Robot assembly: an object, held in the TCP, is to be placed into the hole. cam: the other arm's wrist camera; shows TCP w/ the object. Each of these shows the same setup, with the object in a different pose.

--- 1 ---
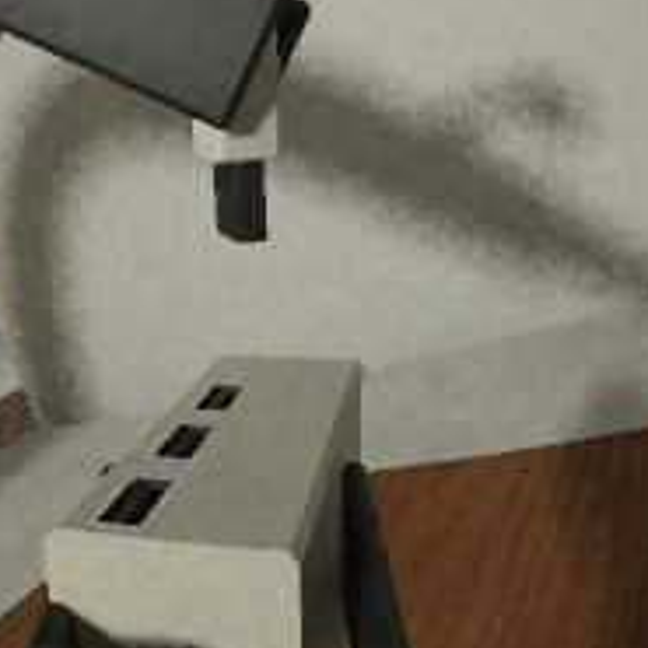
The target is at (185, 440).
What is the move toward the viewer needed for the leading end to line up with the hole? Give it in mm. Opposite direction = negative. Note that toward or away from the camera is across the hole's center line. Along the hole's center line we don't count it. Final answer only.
24

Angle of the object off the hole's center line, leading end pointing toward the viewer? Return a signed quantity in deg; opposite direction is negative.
-3

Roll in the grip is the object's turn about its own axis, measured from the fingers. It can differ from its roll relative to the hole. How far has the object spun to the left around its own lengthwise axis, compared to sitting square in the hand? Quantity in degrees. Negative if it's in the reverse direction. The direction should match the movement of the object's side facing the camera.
-30

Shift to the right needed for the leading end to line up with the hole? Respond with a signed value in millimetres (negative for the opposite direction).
-9
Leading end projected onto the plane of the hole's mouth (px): (244, 386)
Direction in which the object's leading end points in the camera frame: [0.05, 0.99, 0.16]

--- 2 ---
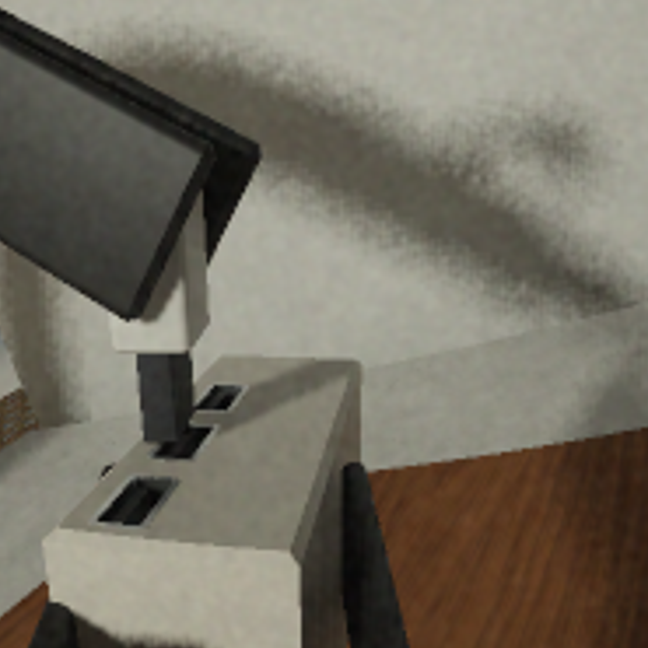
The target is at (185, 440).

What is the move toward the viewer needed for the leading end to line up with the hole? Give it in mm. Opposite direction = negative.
2

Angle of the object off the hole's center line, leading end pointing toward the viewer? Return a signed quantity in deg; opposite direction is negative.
-1

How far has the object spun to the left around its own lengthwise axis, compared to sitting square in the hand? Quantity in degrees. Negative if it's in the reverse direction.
-9

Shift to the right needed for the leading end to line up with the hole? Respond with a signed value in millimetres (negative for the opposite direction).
2
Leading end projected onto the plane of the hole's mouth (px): (171, 436)
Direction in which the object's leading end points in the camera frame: [0.04, 0.99, 0.13]

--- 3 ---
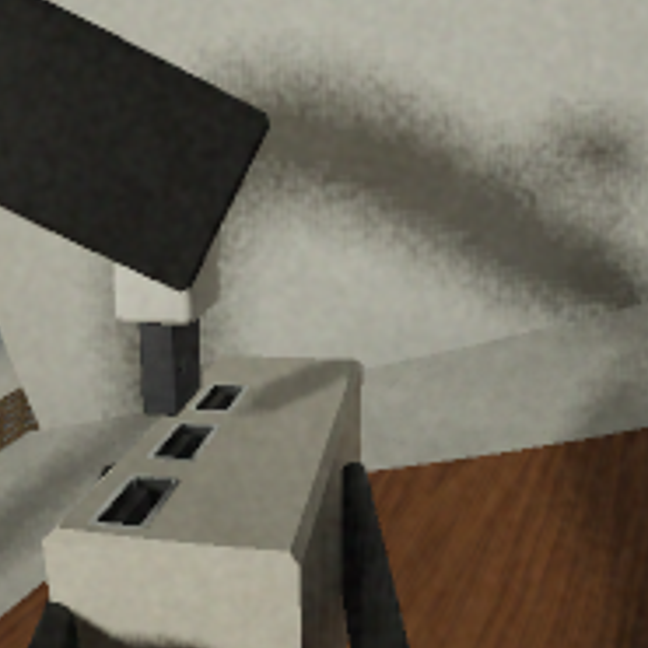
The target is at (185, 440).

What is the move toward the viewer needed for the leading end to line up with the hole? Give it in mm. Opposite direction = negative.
1

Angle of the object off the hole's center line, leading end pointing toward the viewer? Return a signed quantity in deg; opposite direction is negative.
0

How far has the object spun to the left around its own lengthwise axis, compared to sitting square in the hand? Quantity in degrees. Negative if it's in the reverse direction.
23

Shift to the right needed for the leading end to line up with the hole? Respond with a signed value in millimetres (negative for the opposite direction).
1
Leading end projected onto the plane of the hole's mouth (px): (175, 437)
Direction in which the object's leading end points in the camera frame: [0.01, 1.00, 0.10]

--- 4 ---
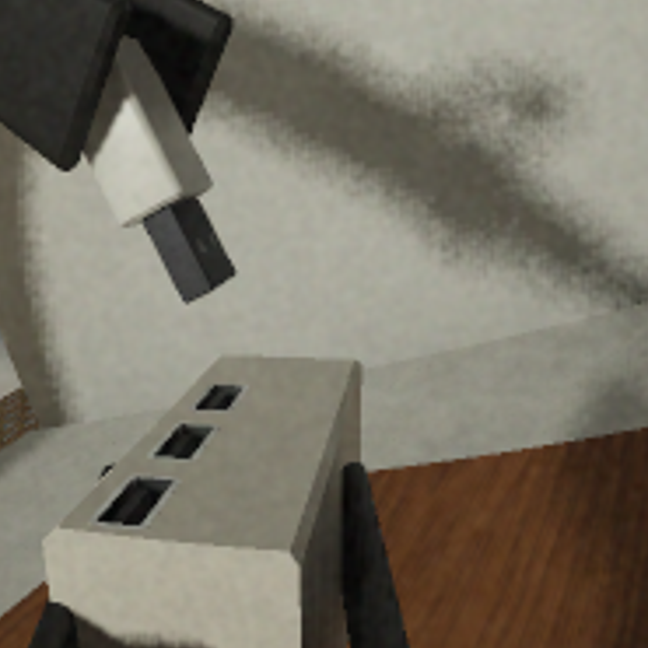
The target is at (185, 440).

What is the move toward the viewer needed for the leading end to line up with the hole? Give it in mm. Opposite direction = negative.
5

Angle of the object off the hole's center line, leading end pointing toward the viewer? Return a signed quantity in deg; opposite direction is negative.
8

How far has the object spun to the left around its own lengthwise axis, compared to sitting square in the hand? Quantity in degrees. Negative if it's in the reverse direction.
-20

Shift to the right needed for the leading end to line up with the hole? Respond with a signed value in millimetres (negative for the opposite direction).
-4
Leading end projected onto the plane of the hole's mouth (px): (216, 427)
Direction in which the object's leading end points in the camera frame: [0.46, 0.89, 0.02]

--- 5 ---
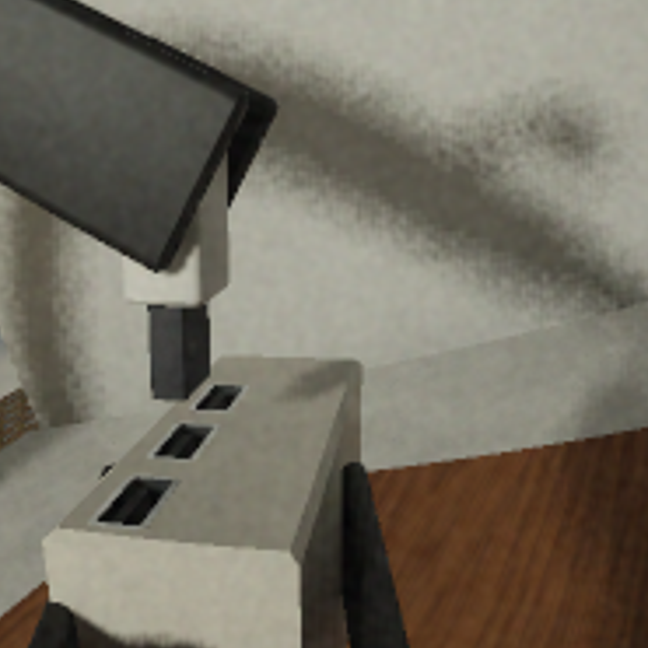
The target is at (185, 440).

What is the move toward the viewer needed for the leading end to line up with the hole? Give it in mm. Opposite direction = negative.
0

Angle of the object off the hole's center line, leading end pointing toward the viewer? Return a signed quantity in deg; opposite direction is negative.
0

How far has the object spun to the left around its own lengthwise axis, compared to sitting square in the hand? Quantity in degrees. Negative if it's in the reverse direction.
0

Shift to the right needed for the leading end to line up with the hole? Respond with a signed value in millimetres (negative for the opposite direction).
0
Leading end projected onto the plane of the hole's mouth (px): (185, 440)
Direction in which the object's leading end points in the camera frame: [0.01, 1.00, 0.10]

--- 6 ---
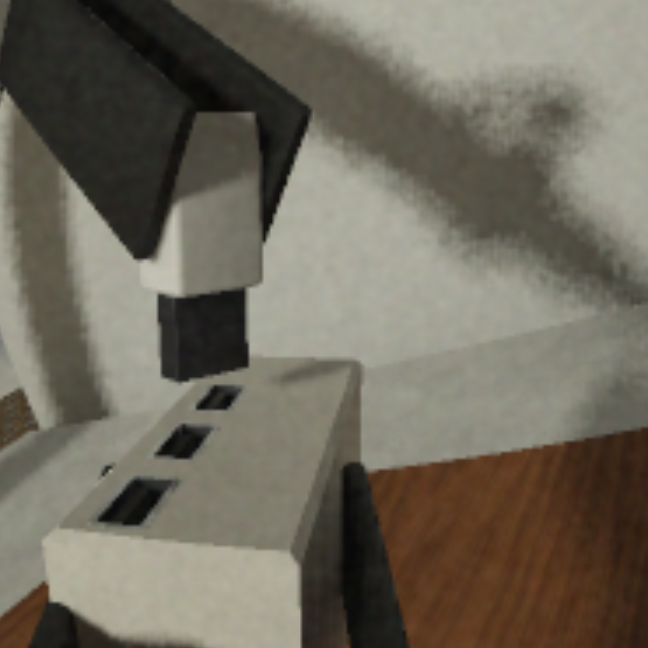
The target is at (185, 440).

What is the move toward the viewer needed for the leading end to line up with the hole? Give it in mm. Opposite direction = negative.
9

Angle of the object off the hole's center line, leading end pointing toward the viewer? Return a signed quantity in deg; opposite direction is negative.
0

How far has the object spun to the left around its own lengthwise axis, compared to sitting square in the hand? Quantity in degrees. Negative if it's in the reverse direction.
0

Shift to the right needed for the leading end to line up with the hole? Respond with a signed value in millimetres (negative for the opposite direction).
-3
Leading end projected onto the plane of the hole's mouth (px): (207, 418)
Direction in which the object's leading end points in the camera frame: [0.02, 1.00, 0.09]

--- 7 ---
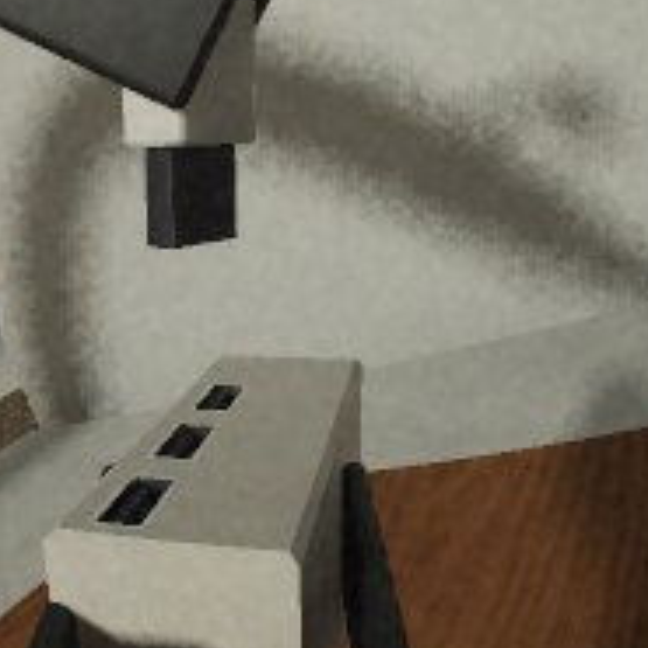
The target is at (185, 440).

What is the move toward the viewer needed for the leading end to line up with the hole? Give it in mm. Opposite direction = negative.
0

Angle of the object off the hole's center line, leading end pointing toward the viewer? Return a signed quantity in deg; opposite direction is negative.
0

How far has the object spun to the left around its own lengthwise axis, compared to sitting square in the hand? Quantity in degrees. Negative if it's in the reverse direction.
30

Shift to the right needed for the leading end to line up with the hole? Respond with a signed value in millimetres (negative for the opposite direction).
-2
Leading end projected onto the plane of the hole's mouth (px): (200, 441)
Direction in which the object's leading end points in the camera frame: [0.02, 0.99, 0.11]

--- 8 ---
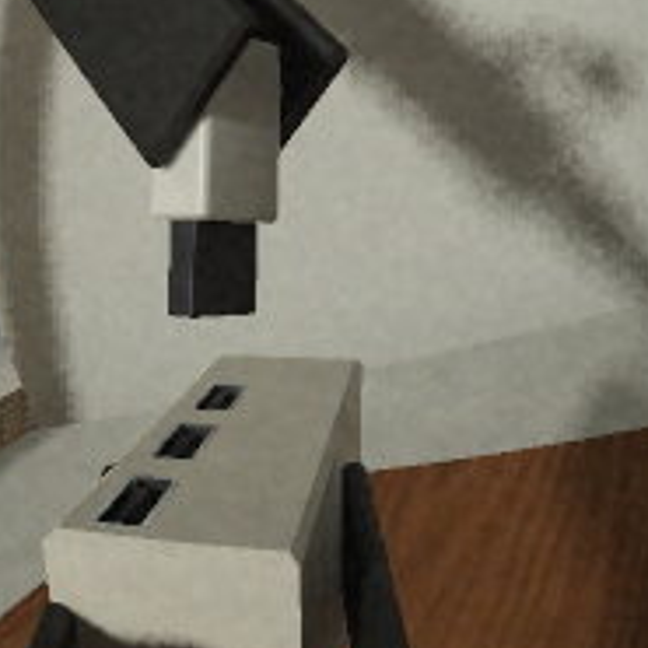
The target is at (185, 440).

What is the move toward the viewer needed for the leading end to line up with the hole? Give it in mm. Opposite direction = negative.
2

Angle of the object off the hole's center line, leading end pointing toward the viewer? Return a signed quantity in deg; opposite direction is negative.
7

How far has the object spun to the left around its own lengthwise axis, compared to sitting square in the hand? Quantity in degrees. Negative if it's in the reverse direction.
1

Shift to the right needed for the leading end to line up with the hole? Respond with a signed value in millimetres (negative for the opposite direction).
-4
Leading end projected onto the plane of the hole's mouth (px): (216, 434)
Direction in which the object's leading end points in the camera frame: [-0.03, 1.00, -0.03]
